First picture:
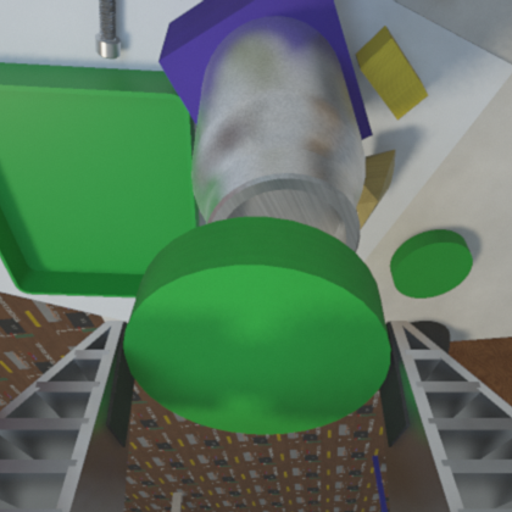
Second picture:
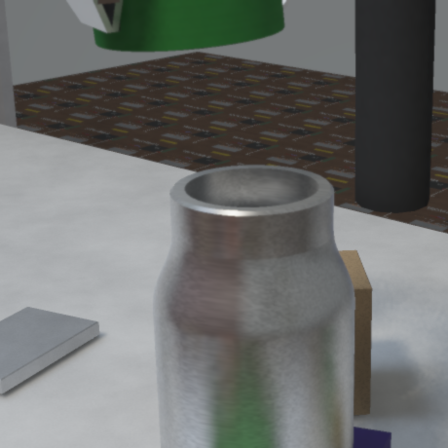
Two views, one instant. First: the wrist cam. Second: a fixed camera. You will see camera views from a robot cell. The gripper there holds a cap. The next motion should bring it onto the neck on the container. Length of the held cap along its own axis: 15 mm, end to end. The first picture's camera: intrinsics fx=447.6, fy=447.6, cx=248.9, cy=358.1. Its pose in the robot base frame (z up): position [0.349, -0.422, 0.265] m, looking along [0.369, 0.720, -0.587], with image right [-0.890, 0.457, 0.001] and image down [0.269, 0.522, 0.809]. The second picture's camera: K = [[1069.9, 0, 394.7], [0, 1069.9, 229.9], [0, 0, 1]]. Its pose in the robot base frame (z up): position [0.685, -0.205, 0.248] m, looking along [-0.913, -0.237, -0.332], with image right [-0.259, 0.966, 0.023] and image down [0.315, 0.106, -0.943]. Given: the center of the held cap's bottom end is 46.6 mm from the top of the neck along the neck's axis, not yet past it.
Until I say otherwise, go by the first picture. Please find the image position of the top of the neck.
[282, 246]
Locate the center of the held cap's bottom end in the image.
[258, 320]
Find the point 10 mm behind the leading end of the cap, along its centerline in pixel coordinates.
[256, 352]
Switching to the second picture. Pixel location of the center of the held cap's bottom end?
[191, 34]
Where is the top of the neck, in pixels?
[252, 186]
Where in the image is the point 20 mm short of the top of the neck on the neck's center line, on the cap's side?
[250, 124]
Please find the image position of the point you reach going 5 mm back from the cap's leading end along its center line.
[189, 18]
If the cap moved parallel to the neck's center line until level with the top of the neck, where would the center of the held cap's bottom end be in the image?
[197, 181]
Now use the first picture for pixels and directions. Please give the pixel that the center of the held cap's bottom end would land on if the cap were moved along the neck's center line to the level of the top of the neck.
[256, 202]
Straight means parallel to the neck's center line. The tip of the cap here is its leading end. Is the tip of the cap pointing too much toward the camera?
No
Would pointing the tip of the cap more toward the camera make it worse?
No
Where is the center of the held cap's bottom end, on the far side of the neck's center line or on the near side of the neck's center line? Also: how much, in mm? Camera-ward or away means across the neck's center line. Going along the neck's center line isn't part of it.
near side, 17.2 mm
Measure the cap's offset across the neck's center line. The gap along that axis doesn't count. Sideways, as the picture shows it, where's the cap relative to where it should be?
Too far left
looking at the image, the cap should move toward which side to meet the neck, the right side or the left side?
the right side
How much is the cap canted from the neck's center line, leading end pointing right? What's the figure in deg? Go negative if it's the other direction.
+3
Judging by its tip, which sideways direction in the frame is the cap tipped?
Right
